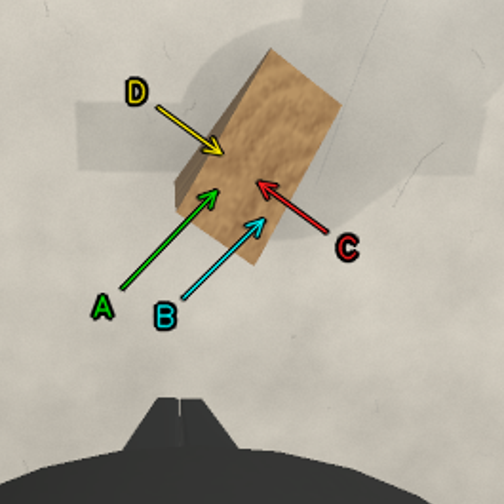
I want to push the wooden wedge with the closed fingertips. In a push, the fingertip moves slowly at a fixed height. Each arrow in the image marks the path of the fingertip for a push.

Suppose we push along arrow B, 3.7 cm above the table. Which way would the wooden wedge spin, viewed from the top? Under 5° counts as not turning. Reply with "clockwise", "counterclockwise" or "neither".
counterclockwise
